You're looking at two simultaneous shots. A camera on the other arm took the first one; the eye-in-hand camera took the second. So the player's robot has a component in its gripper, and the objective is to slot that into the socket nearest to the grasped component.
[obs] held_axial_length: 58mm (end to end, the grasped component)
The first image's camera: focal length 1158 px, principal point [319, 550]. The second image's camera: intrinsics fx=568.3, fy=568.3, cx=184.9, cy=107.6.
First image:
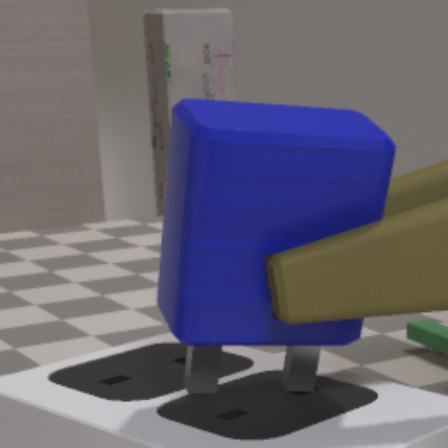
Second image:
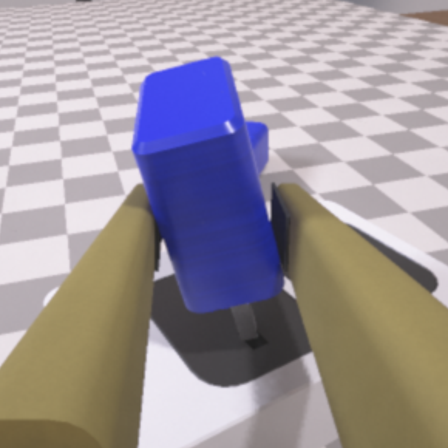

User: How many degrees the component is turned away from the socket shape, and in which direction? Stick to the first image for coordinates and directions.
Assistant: 28° clockwise
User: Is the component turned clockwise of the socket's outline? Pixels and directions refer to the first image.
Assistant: Yes.
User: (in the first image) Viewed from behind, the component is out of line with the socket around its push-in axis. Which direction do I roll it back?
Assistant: Counterclockwise
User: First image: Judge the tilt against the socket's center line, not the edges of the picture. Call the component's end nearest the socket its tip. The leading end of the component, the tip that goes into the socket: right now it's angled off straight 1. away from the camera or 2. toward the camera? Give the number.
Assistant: 1
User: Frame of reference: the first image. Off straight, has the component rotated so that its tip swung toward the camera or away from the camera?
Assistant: Away from the camera
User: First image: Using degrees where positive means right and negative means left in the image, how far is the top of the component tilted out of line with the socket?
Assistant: 9°
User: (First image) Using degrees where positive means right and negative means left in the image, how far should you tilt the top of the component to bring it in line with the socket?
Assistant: -9°
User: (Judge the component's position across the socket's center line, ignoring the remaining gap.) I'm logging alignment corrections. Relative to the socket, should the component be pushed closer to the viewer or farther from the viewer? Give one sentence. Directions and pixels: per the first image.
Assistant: It should be pushed closer to the viewer.
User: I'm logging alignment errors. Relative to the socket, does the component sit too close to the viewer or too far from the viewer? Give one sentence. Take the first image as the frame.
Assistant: It sits too far from the viewer.
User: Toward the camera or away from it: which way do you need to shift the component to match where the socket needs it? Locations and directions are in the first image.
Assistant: Toward
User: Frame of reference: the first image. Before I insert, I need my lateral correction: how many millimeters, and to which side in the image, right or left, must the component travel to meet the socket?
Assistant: 4.1 mm, right
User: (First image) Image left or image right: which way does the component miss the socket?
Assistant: Image left
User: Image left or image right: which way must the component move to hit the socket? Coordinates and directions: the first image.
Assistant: Image right
